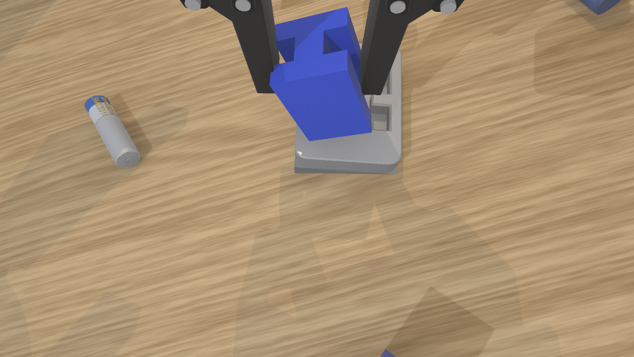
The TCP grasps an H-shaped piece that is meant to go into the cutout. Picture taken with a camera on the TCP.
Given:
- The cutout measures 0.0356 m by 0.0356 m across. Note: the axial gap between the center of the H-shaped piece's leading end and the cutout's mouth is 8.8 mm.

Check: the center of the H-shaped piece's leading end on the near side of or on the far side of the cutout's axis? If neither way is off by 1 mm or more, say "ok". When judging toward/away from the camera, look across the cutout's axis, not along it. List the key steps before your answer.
Leading end at x=339, y=109, cutout at x=356, y=97
Gap along the axis ≈ 8.8 mm
Pushed straight in, it lands at x=338, y=118
Its miss has a component of 23.3 px to the near side
Scale that way ≈ 1.68 px/mm
Offset = 23.3 / 1.68 = 13.9 mm
Answer: Near side
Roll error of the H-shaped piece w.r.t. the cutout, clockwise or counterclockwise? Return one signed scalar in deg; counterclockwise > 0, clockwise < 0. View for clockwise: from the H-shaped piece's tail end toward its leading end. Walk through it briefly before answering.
Across its leading end, its midline runs from x=310, y=114 to x=371, y=104
Matched to the cutout, that would run from x=310, y=112 to x=371, y=106
So it's rolled about 3° counterclockwise
Answer: 3
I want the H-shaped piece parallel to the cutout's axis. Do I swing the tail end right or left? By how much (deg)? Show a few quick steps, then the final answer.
Leading end at x=339, y=109
30 mm back along its center line: x=321, y=71
If it were straight, that would be at x=344, y=74
The difference has a component of 23.0 px left
At about 2.34 px/mm, that's 23.0 / 2.34 = 9.8 mm
Its tail end leans asin(9.8 / 30) = 19° that way, so its leading end points right
Answer: 19 degrees right
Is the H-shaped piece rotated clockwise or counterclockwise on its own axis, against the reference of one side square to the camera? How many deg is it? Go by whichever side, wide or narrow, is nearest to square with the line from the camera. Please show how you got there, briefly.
Across its leading end, its midline runs from x=310, y=114 to x=371, y=104
Square to the camera, that would run from x=311, y=123 to x=368, y=94
So it's rolled about 22° clockwise
Answer: 22 degrees clockwise
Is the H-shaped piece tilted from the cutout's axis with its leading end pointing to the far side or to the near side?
Near side
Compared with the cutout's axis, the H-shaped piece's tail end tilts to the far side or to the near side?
Far side
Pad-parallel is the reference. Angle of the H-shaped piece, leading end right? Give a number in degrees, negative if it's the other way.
19
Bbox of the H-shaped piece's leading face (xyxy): [309, 79, 371, 140]
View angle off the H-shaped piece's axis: 37 degrees
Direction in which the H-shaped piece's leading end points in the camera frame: [0.32, 0.39, 0.87]
